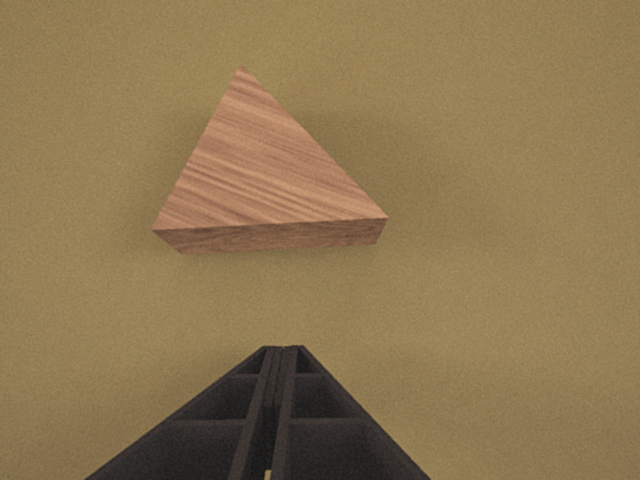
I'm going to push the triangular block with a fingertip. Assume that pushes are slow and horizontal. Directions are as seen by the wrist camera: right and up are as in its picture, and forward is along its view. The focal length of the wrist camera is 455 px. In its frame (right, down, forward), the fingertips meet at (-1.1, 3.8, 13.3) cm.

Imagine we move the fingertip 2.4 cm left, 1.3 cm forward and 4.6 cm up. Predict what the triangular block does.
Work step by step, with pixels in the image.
The push goes from (283, 371) to (212, 215).
In the image, it goes mostly up.
The center of mass is at (265, 186).
The push's line passes left of the center of mass.
Pushing up, left of the center of mass, turns it clockwise.
Answer: It slides, and turns clockwise by about 25° (seen from above).
